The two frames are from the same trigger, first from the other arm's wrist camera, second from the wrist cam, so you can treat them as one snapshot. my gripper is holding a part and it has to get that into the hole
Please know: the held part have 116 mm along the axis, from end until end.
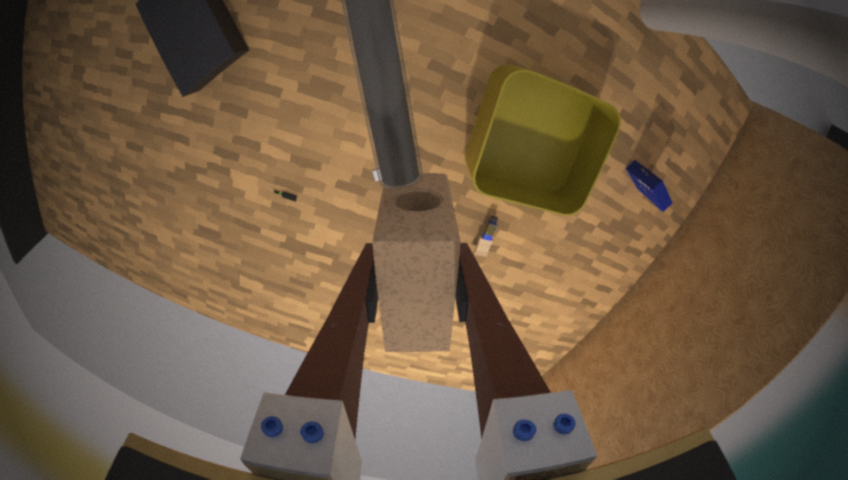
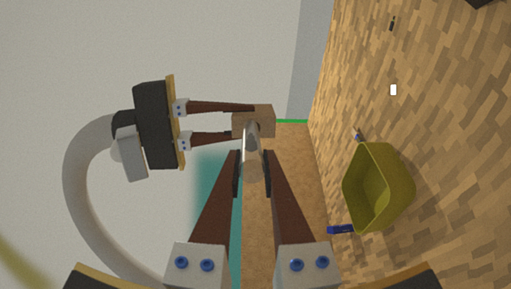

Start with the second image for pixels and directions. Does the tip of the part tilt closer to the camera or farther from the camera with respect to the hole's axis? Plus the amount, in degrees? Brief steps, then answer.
If it were straight, the part would be seen about 22° from end-on
It's seen about 13° from end-on
Its rear end leans 22 - 13 = 9° closer to the camera, so its tip points farther from the camera
Answer: 9° farther
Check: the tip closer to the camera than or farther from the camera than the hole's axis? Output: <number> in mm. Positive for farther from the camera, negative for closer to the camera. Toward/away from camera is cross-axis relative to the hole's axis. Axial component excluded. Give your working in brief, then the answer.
The second image: tip at (250, 126), hole at (253, 128)
The first image: tip at (401, 181), hole at (417, 198)
Let g be the gap along the axis, d the offset away from the second image's camera, and s the offset to the right in the second image
s ≈ -3.3 mm
In the second image it looks -2.1 mm out along the axis: 0.38 g + 0.93 d + 0.02 s = -2.1
In the first image it looks 6.4 mm out along the axis: 0.89 g + 0.46 s = 6.4
Solving: g = 8.9 mm, d = -5.8 mm
Answer: -5.8
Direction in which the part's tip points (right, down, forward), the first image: [0.15, 0.83, 0.54]
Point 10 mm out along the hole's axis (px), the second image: (253, 131)
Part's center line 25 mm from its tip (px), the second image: (250, 132)
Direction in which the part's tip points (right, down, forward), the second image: [-0.03, -0.30, 0.95]
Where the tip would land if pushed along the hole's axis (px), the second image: (250, 123)
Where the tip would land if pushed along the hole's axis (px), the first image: (402, 203)
